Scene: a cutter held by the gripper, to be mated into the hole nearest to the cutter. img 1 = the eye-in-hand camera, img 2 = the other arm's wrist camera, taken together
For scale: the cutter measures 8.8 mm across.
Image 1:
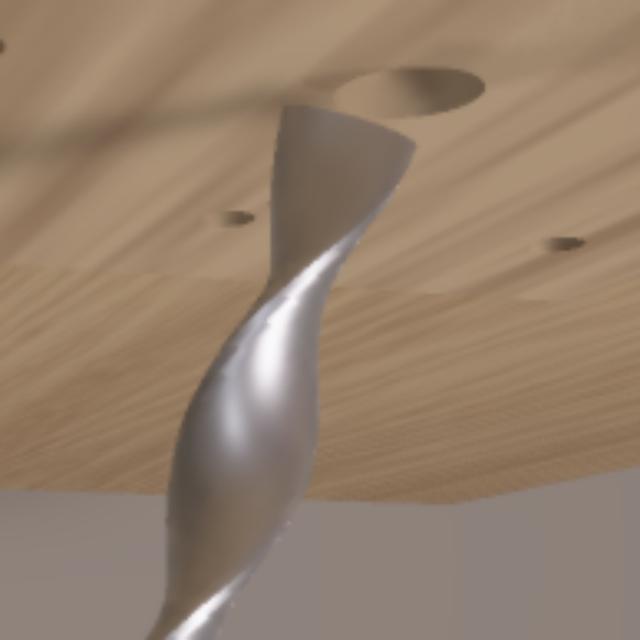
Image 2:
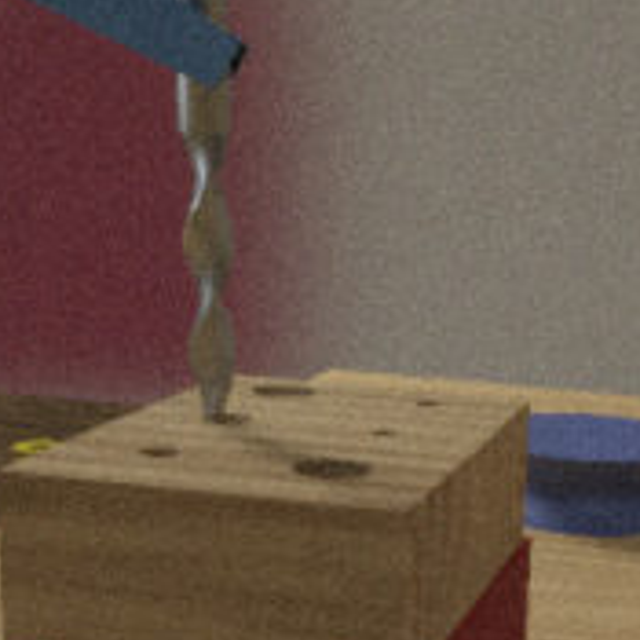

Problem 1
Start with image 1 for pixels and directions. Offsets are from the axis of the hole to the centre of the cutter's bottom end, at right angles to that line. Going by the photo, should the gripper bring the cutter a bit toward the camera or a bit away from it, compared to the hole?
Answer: A bit away from the camera, 3.0 mm.
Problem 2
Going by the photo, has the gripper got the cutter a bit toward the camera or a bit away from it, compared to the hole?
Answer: A bit toward the camera, 3.0 mm.
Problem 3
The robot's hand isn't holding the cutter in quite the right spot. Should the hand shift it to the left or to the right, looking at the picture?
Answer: It should shift it to the right.
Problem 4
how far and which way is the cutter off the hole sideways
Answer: 3.7 mm left
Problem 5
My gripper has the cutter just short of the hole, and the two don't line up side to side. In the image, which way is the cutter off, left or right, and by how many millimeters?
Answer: Left, 3.7 mm
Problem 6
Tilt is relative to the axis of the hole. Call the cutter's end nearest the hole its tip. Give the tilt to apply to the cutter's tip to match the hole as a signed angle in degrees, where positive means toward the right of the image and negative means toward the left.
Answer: -18°
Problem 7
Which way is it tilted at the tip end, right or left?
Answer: right
